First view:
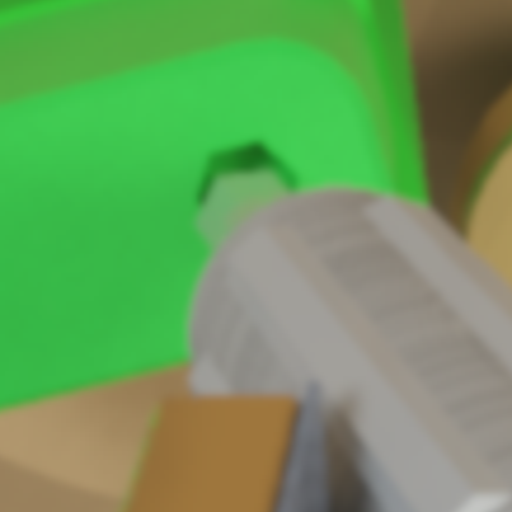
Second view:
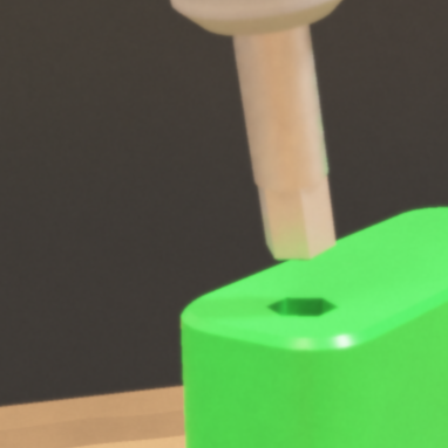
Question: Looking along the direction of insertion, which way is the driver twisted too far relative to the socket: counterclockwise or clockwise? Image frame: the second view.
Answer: clockwise
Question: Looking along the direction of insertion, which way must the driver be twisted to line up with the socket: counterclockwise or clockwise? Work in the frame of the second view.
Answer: counterclockwise
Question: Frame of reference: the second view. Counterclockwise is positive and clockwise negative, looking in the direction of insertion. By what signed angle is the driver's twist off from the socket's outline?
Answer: -13°
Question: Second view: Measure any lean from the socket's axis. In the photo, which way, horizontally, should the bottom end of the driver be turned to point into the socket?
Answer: Left
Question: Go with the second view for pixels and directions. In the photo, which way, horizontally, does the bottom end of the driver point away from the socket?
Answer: Right
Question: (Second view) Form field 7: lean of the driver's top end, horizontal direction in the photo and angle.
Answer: Left, 7°
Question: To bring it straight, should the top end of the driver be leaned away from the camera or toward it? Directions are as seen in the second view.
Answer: Lean it 11 degrees away from the camera.
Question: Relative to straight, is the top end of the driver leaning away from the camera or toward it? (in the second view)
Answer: It leans 11 degrees toward the camera.
